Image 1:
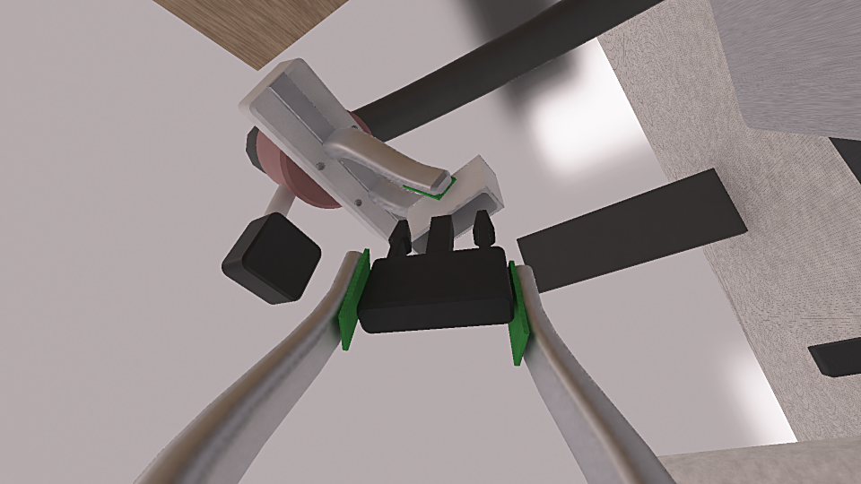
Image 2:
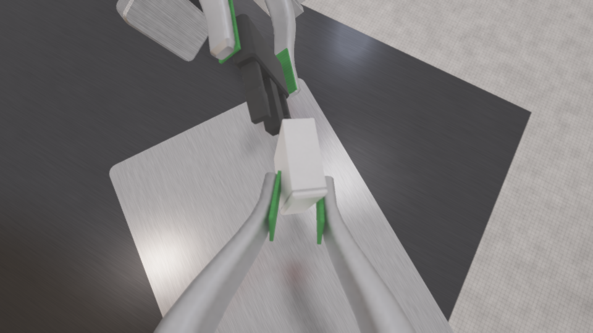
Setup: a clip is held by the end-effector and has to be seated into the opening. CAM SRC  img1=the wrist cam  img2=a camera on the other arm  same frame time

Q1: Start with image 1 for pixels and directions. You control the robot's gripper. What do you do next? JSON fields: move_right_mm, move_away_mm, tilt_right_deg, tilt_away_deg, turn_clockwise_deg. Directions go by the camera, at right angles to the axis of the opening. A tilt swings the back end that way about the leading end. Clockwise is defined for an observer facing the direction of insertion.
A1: {"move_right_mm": 3.3, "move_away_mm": 4.6, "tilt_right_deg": 3, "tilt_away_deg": 4, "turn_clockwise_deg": -30}
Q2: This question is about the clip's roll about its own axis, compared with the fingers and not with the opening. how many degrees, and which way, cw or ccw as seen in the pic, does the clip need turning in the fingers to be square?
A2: 13° cw
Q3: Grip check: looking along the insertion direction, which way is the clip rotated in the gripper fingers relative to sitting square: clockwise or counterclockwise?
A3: Counterclockwise
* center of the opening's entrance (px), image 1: (452, 226)
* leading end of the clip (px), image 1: (443, 224)
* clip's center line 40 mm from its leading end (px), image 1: (435, 295)
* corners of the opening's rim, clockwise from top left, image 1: (408, 244), (485, 190), (499, 207), (423, 258)
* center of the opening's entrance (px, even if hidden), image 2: (290, 141)
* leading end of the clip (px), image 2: (276, 131)
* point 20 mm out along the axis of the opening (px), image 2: (285, 101)
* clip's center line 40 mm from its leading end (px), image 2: (260, 59)
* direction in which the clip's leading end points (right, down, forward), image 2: [0.22, 0.93, -0.29]
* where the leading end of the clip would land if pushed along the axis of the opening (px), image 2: (277, 142)
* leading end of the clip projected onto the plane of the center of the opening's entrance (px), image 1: (443, 216)
